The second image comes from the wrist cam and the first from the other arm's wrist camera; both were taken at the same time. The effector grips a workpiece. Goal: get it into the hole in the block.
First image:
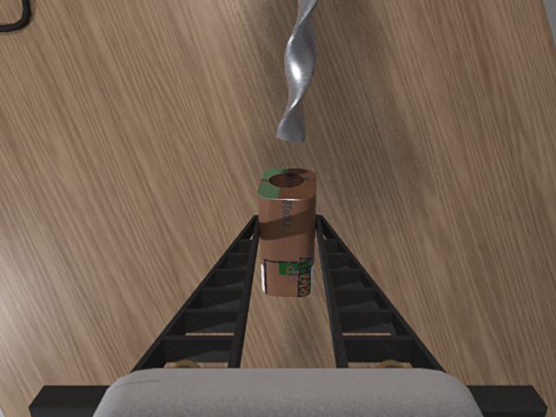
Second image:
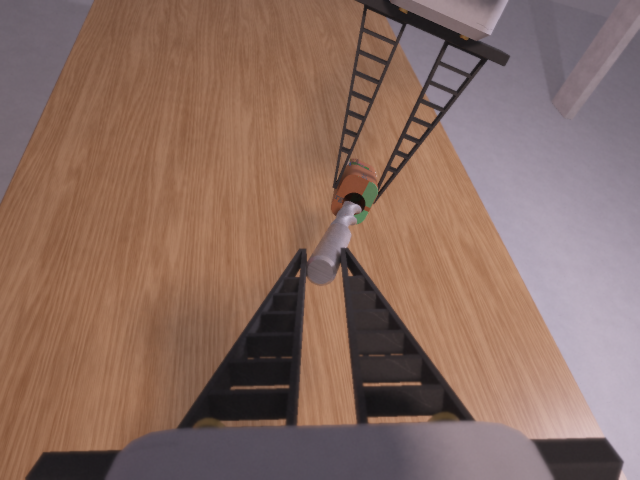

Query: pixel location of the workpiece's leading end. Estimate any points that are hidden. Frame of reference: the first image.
(290, 138)
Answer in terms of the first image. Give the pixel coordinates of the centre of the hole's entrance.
(286, 180)
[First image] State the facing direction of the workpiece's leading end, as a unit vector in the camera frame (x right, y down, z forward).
[-0.11, 0.84, 0.54]
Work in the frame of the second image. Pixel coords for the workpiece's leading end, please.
(352, 207)
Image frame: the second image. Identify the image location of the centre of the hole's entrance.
(353, 203)
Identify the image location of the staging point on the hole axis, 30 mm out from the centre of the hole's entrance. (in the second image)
(353, 219)
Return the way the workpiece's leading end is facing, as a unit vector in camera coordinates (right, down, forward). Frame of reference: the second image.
[0.14, -0.27, 0.95]
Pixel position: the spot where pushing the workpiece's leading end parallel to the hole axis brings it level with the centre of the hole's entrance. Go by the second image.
(352, 198)
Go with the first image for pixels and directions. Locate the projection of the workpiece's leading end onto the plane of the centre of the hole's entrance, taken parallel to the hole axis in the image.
(291, 183)
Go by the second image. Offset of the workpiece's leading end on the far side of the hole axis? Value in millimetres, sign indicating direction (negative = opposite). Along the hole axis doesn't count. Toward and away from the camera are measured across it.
-3.6
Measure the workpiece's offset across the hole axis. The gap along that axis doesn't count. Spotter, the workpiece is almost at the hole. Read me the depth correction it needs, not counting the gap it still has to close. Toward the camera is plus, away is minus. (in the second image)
-3.6 mm
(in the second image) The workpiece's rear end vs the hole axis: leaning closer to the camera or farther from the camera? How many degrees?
6° closer
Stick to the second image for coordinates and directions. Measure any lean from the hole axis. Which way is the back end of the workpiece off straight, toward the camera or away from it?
Toward the camera, by 6°.
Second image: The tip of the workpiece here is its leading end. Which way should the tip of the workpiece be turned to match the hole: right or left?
Left
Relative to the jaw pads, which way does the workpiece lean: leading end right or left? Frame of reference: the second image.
Right
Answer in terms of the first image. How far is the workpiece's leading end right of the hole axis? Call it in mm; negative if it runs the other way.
+1.9
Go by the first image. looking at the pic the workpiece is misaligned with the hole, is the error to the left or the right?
to the right
